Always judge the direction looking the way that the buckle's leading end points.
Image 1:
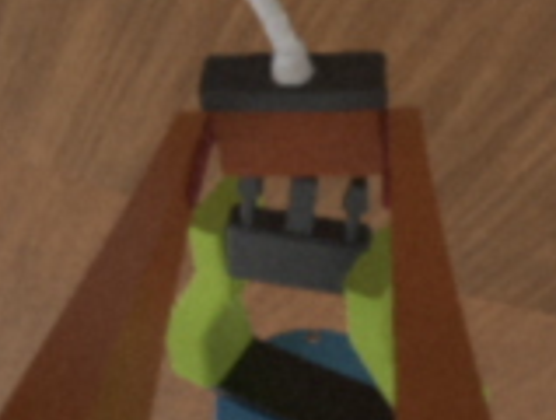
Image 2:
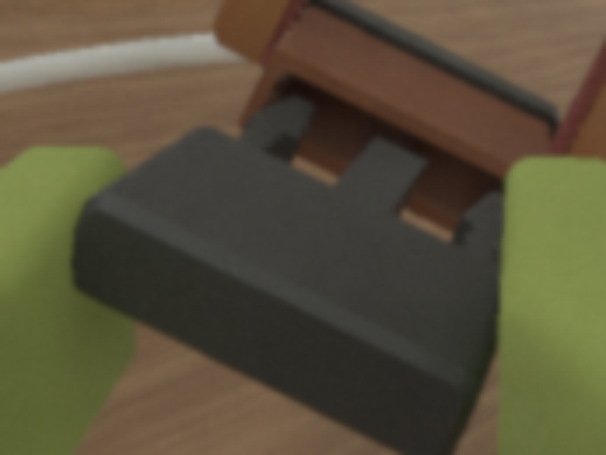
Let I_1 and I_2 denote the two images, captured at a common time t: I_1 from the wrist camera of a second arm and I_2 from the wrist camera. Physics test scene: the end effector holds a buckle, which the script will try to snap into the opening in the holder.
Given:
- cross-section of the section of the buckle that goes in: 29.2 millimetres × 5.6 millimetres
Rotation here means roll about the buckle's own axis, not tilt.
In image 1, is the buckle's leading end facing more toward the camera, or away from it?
Toward
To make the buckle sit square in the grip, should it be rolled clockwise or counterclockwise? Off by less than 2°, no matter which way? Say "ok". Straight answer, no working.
Counterclockwise
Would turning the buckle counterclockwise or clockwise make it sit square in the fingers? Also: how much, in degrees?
Counterclockwise, 22.4°
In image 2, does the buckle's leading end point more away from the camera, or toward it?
Away
